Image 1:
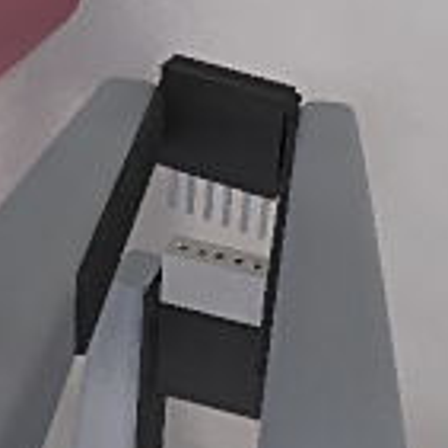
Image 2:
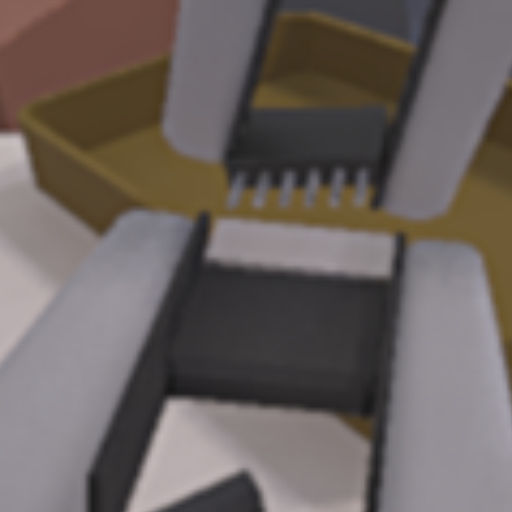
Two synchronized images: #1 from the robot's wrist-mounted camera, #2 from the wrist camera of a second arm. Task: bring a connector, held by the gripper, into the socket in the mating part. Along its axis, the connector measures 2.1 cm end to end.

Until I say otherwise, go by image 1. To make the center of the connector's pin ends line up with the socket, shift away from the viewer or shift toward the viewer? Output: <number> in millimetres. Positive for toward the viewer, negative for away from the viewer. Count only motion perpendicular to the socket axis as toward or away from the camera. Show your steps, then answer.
Image 1: tip at (216, 221), socket at (229, 258)
Image 2: tip at (296, 203), socket at (305, 246)
Let g be the gap along the axis, d the offset away from image 1's camera, and s the offset to the right in image 1
s ≈ -2.1 mm
In image 1 it looks 4.3 mm out along the axis: 0.79 g + 0.61 d + 0.01 s = 4.3
In image 2 it looks 4.0 mm out along the axis: 0.49 g - 0.86 d - 0.11 s = 4.0
Solving: g = 6.1 mm, d = -0.9 mm
Answer: -0.9
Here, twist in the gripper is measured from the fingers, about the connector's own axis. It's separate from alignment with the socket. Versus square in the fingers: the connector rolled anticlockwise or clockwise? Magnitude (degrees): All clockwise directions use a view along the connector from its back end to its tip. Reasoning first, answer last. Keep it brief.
Across its tip, its midline runs from (169, 206) to (264, 237)
Square in the fingers, that would run from (163, 216) to (269, 227)
So it's rolled about 19° clockwise
Answer: 19° clockwise
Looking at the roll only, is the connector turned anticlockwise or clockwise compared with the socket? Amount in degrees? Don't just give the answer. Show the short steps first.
Across its tip, its midline runs from (169, 206) to (264, 237)
Matched to the socket, that would run from (166, 210) to (267, 233)
So it's rolled about 7° clockwise
Answer: 7° clockwise
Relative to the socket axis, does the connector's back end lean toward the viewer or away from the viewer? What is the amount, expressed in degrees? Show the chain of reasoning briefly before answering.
Tip at (216, 221)
20 mm back along its center line: (227, 80)
If it were straight, that would be at (228, 80)
The difference has a component of 0.1 px away from the viewer
At about 3.97 px/mm, that's 0.1 / 3.97 = 0.0 mm
Its back end leans asin(0.0 / 20) = 0° that way
Answer: 0°
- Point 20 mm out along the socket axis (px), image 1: (242, 122)
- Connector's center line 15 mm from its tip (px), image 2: (312, 141)
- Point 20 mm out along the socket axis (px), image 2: (327, 158)
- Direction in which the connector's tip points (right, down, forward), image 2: [-0.01, 0.35, -0.94]
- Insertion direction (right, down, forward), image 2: [-0.02, 0.35, -0.94]
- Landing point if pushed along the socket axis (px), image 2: (287, 231)
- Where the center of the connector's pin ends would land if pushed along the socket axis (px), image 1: (212, 261)
